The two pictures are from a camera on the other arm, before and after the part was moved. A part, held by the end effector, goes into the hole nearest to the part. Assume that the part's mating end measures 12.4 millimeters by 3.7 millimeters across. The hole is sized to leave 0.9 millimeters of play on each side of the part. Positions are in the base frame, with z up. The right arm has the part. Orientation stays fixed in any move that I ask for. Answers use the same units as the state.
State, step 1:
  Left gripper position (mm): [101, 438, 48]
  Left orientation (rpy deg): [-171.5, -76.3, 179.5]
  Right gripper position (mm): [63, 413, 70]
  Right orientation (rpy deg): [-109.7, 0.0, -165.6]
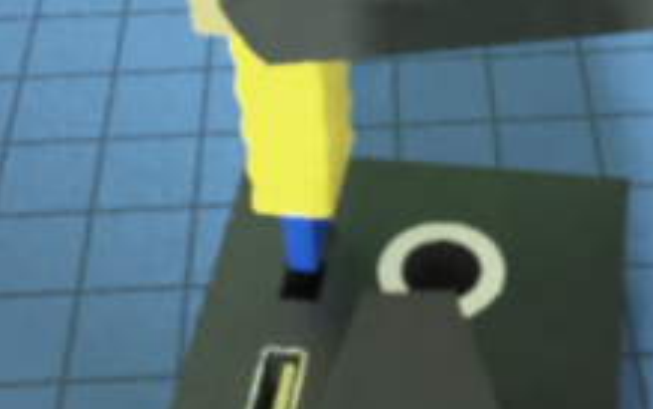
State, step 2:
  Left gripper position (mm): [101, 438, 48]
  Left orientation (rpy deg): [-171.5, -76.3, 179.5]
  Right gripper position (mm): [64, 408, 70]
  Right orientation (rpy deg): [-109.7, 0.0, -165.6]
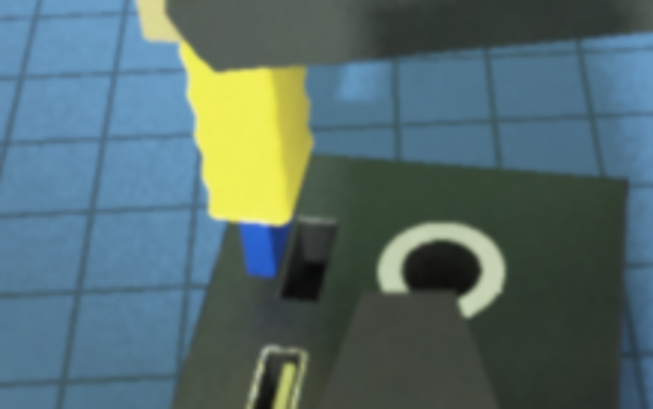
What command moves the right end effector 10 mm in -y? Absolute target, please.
[64, 398, 70]
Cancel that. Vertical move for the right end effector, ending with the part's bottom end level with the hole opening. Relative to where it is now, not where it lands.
[0, 0, -3]
